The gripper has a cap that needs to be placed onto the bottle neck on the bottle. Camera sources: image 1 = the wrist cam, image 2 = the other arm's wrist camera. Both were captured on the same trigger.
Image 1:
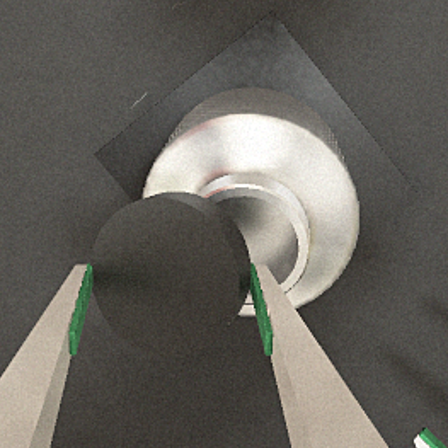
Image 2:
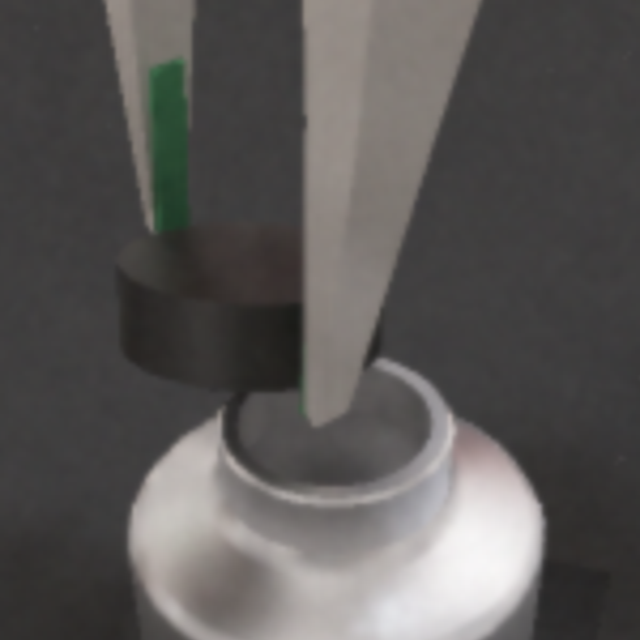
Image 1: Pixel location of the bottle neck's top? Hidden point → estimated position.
(244, 246)

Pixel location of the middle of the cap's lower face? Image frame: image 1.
(178, 265)

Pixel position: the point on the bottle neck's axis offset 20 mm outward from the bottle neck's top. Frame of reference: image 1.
(241, 275)

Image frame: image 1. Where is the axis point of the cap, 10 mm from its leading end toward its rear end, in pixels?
(167, 272)

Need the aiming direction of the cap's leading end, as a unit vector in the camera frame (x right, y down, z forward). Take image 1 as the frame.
[0.35, -0.01, 0.94]

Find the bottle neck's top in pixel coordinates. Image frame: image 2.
(334, 421)

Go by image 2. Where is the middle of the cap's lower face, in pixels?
(250, 342)

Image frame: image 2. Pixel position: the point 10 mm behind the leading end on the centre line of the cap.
(251, 289)

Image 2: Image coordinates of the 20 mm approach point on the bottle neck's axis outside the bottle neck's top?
(334, 328)

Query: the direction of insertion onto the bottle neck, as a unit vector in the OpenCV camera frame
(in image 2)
[0.04, 0.71, 0.70]

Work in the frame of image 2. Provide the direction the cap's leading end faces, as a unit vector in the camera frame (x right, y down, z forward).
[-0.03, 0.88, 0.48]

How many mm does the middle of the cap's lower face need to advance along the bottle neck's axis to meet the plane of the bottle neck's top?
6.7 mm

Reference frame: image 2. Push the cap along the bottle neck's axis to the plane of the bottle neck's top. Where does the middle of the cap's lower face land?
(251, 372)

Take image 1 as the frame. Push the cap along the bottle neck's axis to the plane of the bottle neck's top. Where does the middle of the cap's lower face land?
(181, 255)

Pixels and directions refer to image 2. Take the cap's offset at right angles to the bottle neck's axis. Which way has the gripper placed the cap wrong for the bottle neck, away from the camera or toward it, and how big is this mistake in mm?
Away from the camera, 14.8 mm.

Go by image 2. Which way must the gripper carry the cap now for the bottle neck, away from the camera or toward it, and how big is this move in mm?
Toward the camera, 14.8 mm.

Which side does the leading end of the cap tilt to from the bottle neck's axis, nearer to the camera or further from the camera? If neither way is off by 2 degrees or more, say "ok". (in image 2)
nearer

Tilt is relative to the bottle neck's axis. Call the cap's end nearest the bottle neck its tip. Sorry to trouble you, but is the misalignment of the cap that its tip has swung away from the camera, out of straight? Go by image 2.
No

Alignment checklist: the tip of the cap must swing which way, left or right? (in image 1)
left

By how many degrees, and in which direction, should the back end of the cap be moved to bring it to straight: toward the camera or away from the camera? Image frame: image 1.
9°, away from the camera
